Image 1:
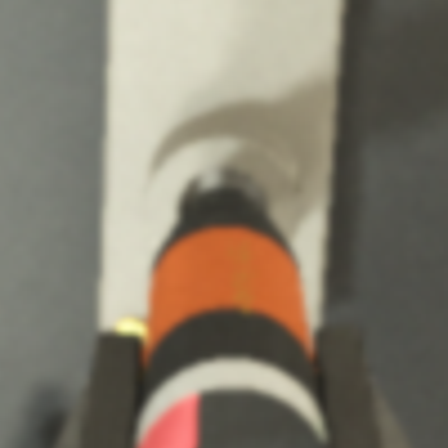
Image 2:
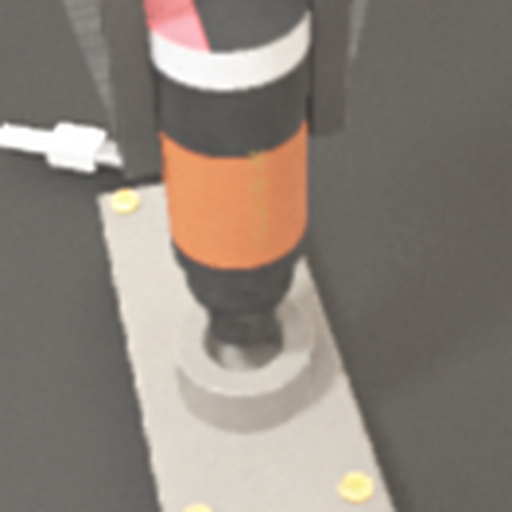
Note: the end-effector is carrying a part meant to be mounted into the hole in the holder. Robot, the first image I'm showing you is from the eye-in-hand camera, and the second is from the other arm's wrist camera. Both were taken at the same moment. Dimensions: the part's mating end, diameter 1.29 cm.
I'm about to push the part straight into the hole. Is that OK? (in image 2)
Yes. It's lined up and straight, so push it straight in.
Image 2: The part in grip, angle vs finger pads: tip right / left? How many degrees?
0°
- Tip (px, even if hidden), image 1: (223, 220)
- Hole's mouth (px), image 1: (223, 211)
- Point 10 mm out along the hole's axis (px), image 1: (223, 238)
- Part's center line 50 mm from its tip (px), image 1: (229, 392)
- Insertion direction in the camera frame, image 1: [-0.01, -0.21, 0.98]
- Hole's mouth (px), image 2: (243, 337)
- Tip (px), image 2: (242, 322)
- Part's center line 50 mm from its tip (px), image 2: (231, 102)
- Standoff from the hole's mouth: 4 mm
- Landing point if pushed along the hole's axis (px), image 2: (243, 336)
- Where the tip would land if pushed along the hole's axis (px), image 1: (222, 209)
